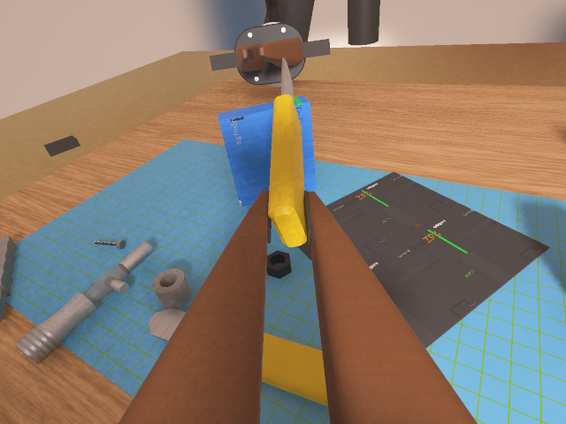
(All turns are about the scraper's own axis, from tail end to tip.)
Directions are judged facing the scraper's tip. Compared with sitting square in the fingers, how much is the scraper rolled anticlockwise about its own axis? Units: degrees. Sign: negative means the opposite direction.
-19
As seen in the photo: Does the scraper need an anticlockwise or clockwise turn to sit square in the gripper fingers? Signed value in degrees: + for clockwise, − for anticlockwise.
19
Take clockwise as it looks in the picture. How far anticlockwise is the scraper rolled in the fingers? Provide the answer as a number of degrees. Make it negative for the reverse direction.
19
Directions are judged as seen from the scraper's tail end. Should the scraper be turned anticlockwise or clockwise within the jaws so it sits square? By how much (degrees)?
Clockwise, 19°
